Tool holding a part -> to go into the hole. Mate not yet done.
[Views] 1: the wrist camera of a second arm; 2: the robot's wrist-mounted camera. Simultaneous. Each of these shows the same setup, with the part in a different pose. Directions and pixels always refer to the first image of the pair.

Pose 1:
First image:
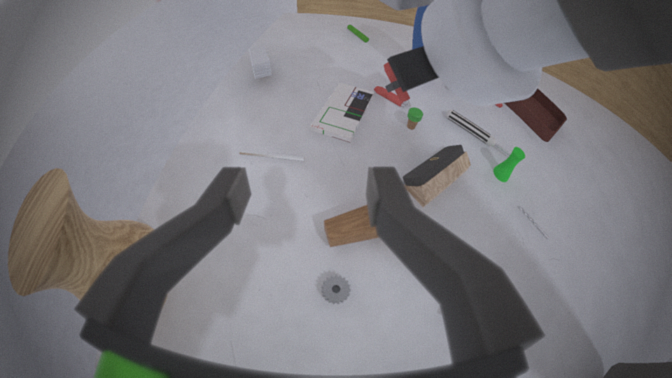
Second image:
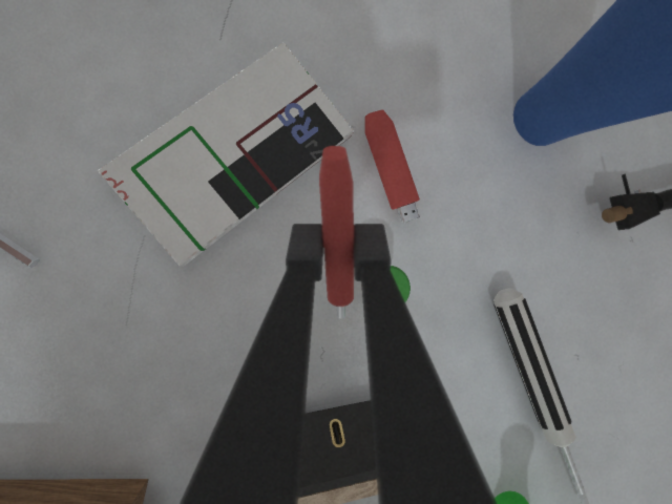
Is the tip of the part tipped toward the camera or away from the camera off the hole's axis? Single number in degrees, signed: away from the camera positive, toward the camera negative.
+1
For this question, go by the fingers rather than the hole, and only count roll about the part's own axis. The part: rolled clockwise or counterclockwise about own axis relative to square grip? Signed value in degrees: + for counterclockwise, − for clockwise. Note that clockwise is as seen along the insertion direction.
+3
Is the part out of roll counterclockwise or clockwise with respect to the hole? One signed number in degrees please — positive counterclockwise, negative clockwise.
-9

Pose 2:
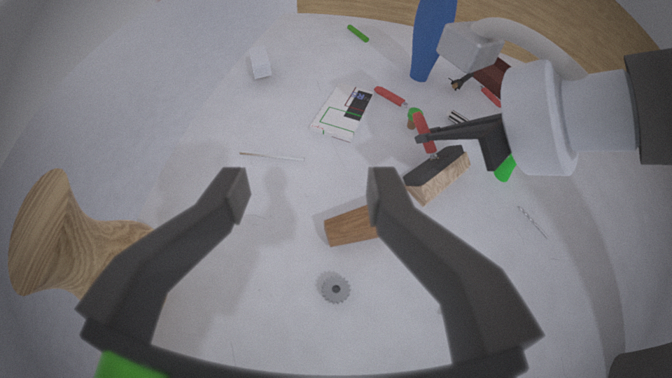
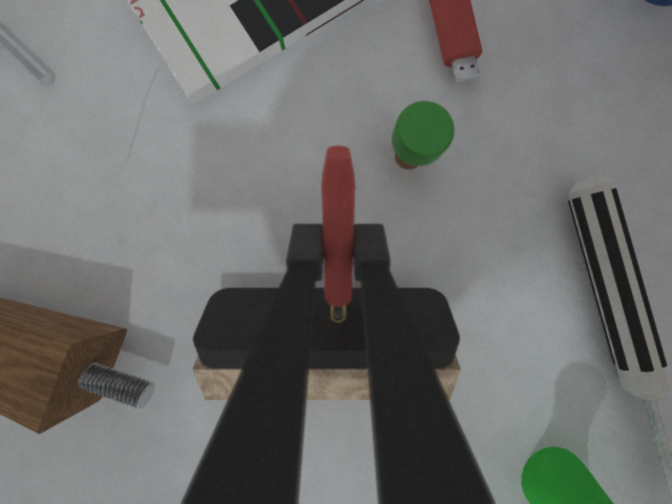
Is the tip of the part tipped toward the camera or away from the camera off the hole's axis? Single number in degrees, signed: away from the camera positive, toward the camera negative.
0
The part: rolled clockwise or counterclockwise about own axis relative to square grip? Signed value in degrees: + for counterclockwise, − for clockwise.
0
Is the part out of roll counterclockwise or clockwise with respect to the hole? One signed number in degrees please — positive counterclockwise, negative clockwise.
0

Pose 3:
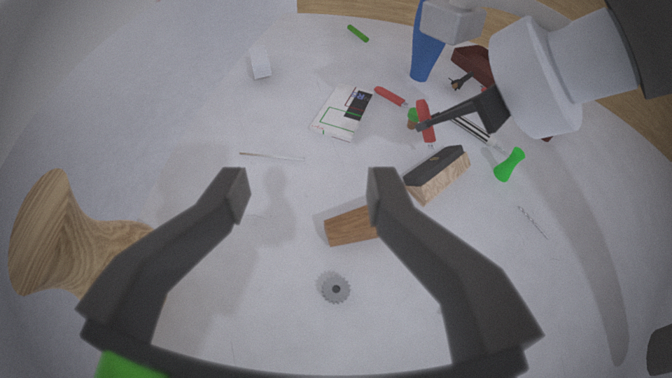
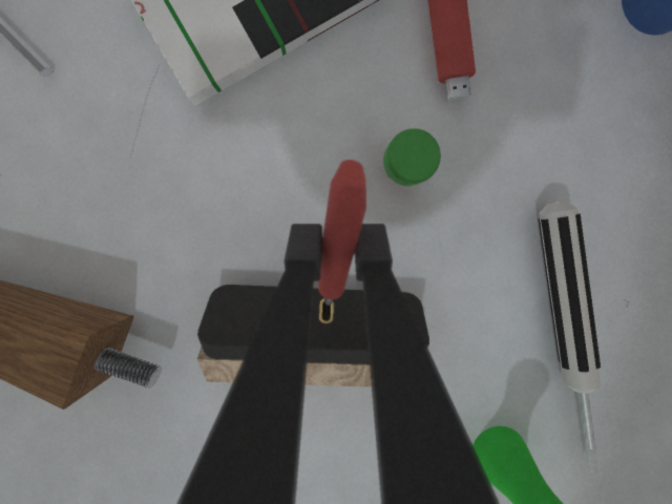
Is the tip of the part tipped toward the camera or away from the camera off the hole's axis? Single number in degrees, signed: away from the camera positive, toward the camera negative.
+3
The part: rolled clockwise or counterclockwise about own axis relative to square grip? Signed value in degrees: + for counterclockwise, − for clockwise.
+5
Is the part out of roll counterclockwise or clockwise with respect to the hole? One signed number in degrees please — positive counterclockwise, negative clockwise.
+6
